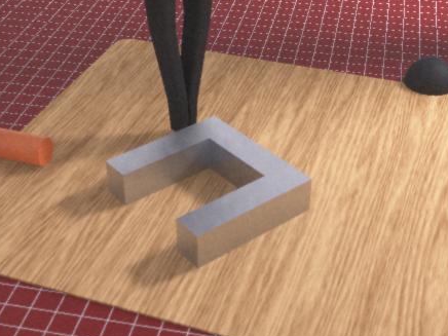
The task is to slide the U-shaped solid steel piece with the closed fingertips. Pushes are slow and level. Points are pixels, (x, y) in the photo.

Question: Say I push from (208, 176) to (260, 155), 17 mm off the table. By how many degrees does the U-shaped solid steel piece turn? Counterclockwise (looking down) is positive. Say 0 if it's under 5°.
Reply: 0

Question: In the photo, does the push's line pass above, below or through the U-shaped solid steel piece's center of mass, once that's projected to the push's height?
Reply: Through it

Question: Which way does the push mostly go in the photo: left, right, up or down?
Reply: right
